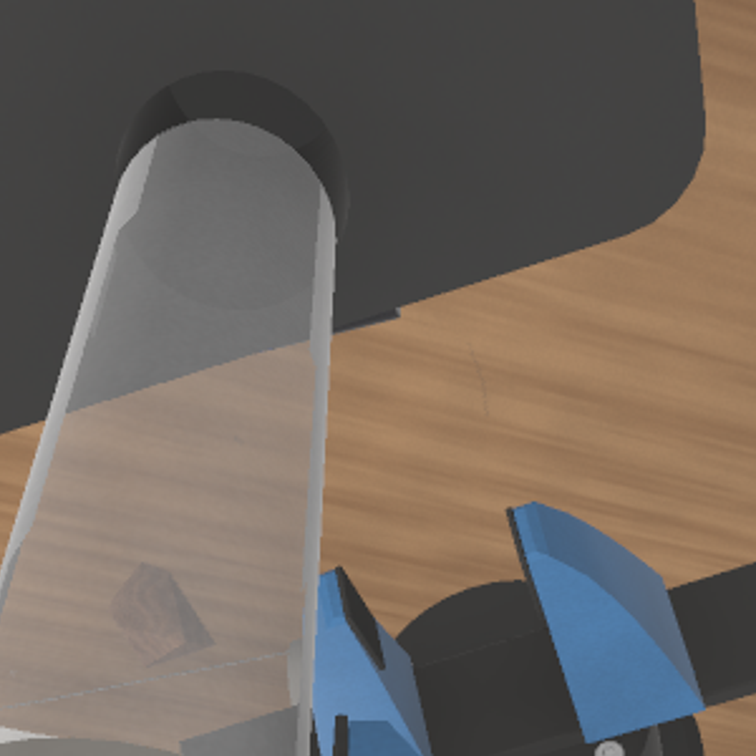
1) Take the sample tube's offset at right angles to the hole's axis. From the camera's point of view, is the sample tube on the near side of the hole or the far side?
The far side.
